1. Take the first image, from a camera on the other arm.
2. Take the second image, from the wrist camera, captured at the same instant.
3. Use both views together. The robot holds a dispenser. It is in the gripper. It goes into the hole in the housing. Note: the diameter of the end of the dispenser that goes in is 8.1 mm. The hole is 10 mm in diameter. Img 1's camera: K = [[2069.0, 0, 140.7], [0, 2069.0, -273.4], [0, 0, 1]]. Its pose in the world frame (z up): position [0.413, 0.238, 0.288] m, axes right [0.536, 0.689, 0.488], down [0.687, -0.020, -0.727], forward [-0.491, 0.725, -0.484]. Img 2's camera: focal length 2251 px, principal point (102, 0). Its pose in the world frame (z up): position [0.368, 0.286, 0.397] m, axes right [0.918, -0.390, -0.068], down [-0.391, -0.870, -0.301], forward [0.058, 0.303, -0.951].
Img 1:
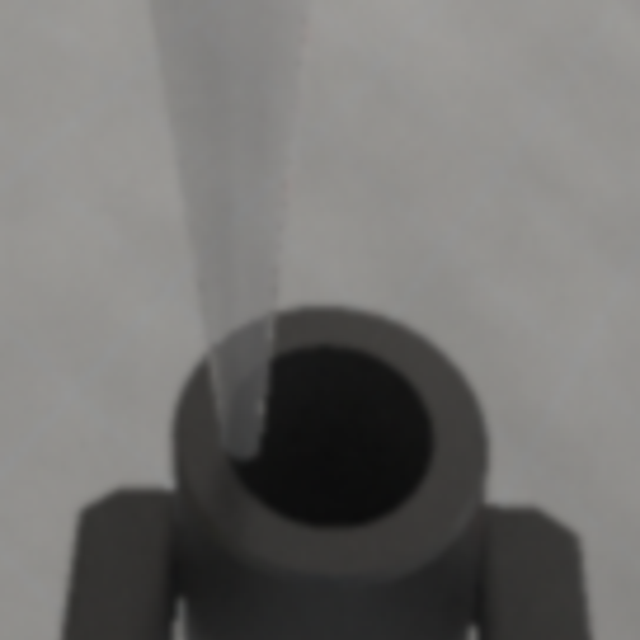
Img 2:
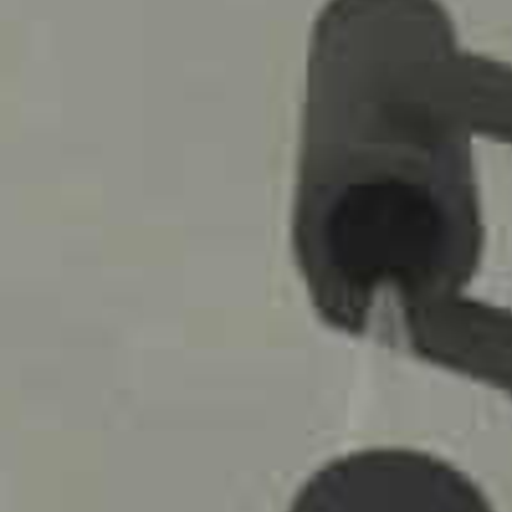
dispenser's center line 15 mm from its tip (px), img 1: (236, 243)
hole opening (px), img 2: (387, 237)
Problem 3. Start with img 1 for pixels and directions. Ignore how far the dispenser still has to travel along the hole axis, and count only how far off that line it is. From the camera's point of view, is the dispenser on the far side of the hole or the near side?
The near side
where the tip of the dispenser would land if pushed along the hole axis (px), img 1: (241, 451)
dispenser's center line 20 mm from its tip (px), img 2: (388, 396)
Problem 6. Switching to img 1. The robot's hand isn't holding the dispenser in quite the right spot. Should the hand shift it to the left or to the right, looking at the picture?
It should shift it to the right.
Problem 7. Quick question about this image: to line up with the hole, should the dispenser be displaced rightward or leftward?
It should be displaced rightward.
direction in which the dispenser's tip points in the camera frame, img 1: [0.04, 0.78, 0.62]
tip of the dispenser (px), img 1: (241, 444)
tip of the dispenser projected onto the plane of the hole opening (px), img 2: (386, 288)
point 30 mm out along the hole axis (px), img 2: (390, 395)
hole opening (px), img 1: (329, 433)
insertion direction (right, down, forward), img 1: [0.04, 0.78, 0.62]
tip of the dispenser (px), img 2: (386, 291)
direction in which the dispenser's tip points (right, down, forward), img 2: [0.11, -0.25, 0.96]
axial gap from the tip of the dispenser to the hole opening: 0.6 mm
